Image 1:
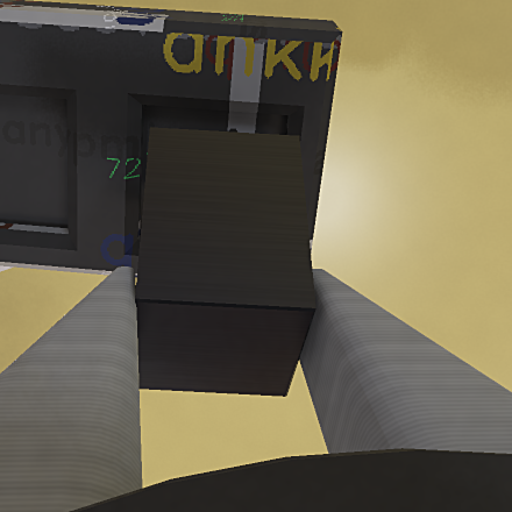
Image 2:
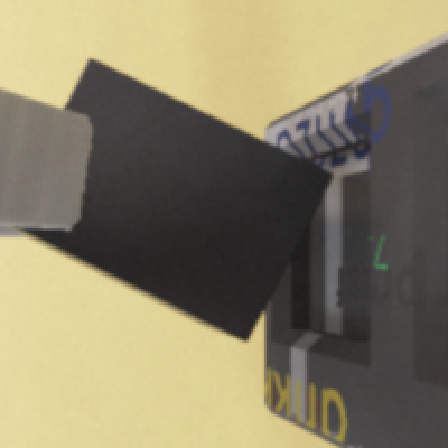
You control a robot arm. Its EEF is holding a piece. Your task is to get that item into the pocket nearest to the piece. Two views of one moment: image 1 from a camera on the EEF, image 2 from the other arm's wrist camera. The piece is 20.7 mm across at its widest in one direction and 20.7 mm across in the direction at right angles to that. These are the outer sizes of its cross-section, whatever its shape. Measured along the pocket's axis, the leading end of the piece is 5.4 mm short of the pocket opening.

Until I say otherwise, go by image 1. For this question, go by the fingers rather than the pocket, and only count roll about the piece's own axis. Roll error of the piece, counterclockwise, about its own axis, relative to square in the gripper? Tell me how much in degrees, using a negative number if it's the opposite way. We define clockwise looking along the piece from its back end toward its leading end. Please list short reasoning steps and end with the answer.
Across its leading end, its midline runs from [149, 179] to [287, 187]
Square in the fingers, that would run from [149, 177] to [286, 188]
So it's rolled about 2° counterclockwise
So: +2

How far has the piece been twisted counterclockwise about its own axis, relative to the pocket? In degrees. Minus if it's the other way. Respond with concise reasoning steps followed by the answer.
Across its leading end, its midline runs from [149, 179] to [287, 187]
Matched to the pocket, that would run from [149, 180] to [287, 186]
So it's rolled about 1° clockwise
So: -1

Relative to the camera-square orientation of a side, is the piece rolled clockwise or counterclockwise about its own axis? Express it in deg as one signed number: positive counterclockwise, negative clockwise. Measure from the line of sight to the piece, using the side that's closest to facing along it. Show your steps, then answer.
Across its leading end, its midline runs from [149, 179] to [287, 187]
Square to the camera, that would run from [149, 183] to [287, 183]
So it's rolled about 5° clockwise
So: -5

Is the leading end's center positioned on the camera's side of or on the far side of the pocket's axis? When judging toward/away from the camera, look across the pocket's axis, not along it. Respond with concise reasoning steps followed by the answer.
Image 1: leading end at [218, 183], pocket at [209, 184]
Image 2: leading end at [264, 260], pocket at [313, 243]
Let g be the gap along the axis, d the offset away from image 1's camera, and s the offset to the right in image 1
s ≈ 1.3 mm
In image 1 it looks -0.4 mm out along the axis: 0.31 g + 0.95 d - 0.02 s = -0.4
In image 2 it looks 5.5 mm out along the axis: 0.91 g - 0.02 d + 0.4 s = 5.5
Solving: g = 5.4 mm, d = -2.2 mm
So: camera's side

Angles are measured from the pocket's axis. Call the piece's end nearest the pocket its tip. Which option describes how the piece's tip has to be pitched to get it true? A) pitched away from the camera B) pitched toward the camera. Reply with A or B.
A
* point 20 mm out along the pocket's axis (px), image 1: [201, 231]
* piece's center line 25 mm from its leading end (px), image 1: [217, 321]
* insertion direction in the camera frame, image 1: [0.09, -0.43, 0.90]
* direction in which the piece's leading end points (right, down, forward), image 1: [0.03, -0.79, 0.61]
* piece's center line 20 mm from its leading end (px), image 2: [117, 188]
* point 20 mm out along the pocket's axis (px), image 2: [147, 243]
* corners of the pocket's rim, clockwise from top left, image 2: [276, 162], [360, 132], [360, 346], [276, 328]
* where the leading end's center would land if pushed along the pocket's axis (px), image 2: [308, 260]
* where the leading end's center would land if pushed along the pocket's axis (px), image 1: [219, 172]
